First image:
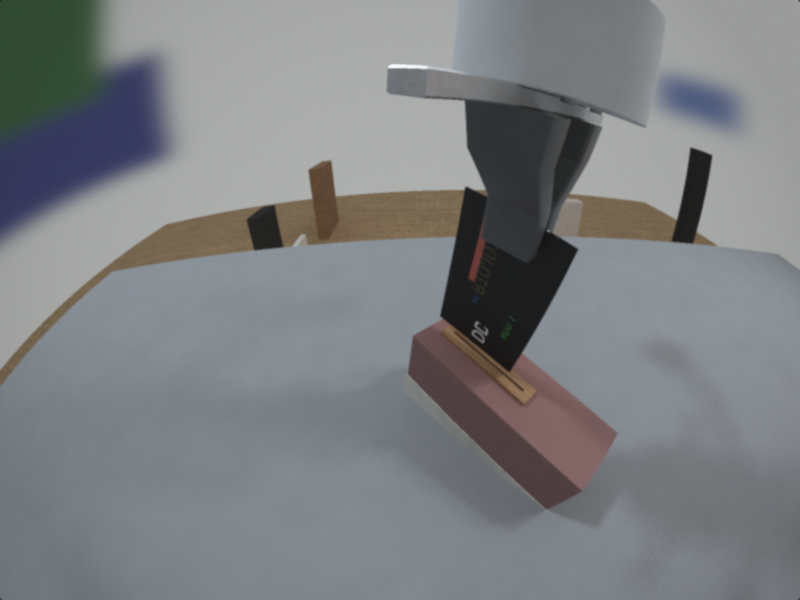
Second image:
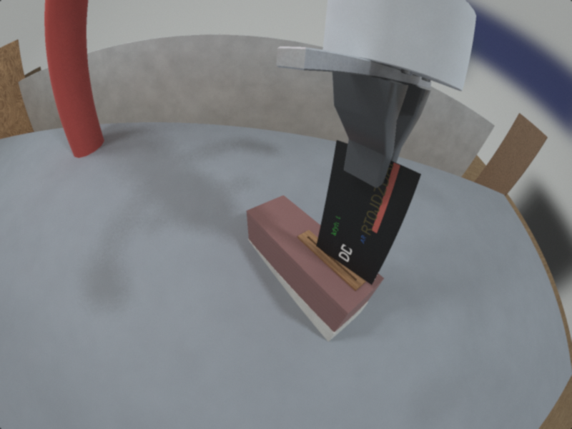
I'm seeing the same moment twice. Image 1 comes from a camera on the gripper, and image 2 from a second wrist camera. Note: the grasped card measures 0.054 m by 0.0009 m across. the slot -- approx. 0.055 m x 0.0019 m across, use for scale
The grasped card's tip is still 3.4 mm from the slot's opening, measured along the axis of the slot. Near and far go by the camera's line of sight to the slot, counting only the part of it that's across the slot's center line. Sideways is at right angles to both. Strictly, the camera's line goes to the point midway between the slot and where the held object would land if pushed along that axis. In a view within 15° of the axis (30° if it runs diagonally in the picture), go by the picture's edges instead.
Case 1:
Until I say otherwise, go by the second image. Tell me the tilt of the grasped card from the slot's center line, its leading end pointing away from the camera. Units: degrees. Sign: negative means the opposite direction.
-5.9
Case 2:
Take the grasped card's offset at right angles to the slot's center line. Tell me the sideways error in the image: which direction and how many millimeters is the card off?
Right, 10.9 mm
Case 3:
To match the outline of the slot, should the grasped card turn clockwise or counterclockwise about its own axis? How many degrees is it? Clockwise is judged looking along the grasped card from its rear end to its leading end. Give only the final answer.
Clockwise, 4.5°
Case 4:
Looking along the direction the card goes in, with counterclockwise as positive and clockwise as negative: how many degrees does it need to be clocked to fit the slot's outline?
-4.5°
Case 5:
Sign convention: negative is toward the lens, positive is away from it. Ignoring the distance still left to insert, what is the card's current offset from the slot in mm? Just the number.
-5.7
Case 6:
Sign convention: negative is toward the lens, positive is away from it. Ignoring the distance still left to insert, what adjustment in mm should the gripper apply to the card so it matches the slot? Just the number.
5.7
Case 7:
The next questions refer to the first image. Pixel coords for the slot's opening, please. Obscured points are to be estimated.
x=487, y=360
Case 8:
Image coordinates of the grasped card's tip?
x=473, y=343
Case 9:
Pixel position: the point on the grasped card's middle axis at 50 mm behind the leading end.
x=497, y=280
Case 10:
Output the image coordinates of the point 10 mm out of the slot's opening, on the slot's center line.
x=492, y=348
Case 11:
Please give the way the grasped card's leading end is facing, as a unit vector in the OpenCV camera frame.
[-0.04, 0.68, 0.73]
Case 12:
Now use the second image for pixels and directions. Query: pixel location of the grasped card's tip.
x=342, y=264
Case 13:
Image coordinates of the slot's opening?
x=330, y=257
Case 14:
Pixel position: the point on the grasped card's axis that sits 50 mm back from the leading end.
x=361, y=209
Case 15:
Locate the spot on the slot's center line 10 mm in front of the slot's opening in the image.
x=333, y=249
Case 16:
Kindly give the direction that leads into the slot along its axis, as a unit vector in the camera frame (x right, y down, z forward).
[-0.06, 0.75, 0.66]
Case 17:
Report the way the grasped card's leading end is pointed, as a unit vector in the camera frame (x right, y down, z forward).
[-0.07, 0.82, 0.57]
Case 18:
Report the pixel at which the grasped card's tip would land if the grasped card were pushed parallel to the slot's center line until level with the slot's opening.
x=341, y=267
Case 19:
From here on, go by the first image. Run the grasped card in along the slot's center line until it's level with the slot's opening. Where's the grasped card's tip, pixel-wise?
x=472, y=347
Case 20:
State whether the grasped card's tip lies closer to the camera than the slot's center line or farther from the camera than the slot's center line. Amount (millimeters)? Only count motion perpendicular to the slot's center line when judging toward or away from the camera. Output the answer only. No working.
Farther, 5.4 mm
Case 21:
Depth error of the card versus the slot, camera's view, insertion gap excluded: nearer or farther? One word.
farther
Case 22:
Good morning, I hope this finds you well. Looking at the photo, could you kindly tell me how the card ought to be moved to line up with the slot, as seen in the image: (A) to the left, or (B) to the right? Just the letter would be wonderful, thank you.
B
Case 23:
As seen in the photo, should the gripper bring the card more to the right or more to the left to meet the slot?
It should bring it more to the right.
